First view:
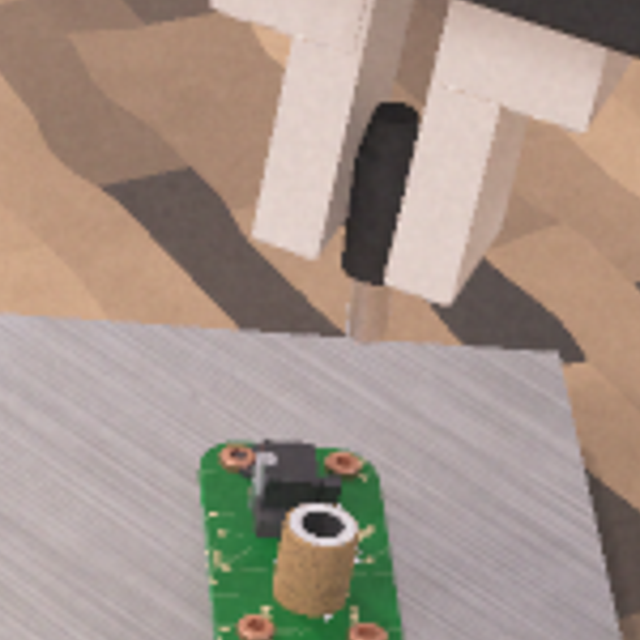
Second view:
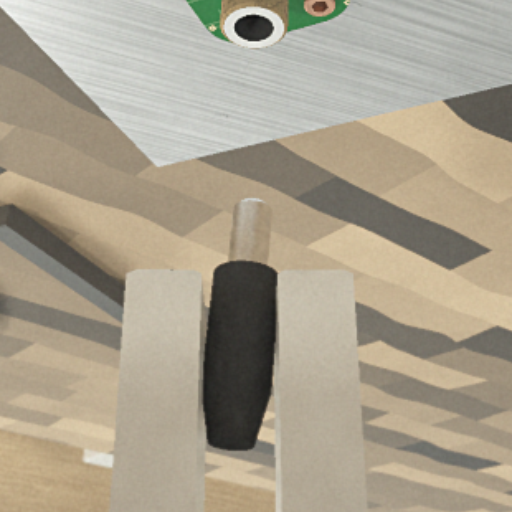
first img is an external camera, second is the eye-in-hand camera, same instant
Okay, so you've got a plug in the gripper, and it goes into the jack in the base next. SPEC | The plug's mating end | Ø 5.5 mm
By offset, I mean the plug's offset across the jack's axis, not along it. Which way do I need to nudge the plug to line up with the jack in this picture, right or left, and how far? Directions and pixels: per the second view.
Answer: Left, 0.9 mm
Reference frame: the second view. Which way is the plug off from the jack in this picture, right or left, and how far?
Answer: Right, 0.9 mm
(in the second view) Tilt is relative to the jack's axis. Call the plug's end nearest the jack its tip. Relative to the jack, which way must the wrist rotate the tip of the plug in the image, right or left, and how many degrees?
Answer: Left, 3 degrees
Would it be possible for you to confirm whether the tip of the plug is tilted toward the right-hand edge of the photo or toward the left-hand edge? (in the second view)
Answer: It is tilted toward the right-hand edge.
